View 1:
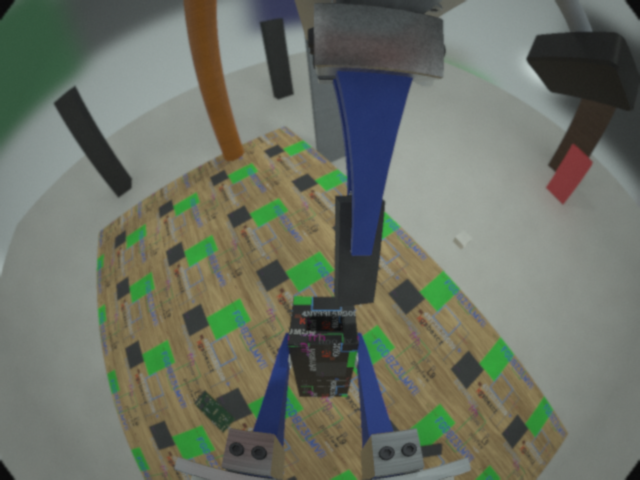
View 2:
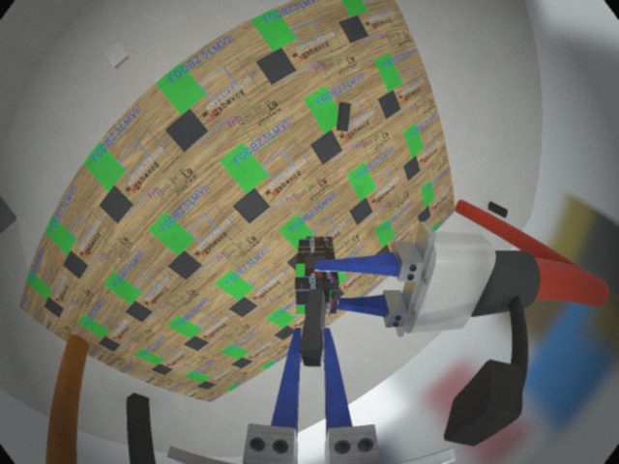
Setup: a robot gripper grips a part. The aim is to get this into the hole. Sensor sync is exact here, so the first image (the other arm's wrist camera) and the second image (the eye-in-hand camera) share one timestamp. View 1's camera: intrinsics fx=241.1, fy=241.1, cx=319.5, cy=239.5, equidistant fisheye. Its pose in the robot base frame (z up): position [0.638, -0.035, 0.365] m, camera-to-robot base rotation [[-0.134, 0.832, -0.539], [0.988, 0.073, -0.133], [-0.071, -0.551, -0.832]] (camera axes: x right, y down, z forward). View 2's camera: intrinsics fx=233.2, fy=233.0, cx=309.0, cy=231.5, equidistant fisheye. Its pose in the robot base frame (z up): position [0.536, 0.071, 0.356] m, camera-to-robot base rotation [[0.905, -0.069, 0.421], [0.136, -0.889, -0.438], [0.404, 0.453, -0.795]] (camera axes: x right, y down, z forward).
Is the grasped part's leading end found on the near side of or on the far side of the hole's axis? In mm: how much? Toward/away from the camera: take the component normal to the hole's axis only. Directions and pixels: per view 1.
Far side, 3.6 mm
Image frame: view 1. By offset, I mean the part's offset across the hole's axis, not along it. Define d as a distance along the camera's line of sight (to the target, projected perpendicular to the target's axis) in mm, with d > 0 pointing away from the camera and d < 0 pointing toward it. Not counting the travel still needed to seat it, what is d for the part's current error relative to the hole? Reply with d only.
3.6
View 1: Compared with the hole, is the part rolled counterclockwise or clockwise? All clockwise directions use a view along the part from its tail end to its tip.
Counterclockwise
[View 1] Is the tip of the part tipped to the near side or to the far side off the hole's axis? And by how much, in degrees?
Near side, 5.8 degrees
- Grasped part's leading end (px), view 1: (353, 298)
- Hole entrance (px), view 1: (324, 322)
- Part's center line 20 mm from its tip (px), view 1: (356, 261)
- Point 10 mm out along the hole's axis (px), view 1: (324, 308)
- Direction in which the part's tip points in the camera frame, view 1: [0.02, 0.90, 0.45]
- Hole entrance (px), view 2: (320, 298)
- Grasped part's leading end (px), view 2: (317, 298)
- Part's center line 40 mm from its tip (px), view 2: (311, 348)
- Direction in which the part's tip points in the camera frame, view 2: [0.11, -0.45, 0.89]
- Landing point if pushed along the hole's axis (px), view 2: (317, 285)
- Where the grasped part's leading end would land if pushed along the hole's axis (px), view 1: (351, 318)
